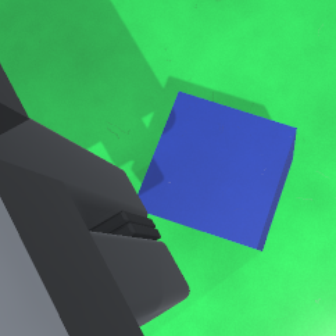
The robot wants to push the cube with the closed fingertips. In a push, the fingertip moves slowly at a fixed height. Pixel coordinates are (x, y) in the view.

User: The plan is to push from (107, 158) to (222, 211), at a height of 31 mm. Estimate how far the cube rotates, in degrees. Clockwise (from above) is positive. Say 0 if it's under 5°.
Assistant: -51
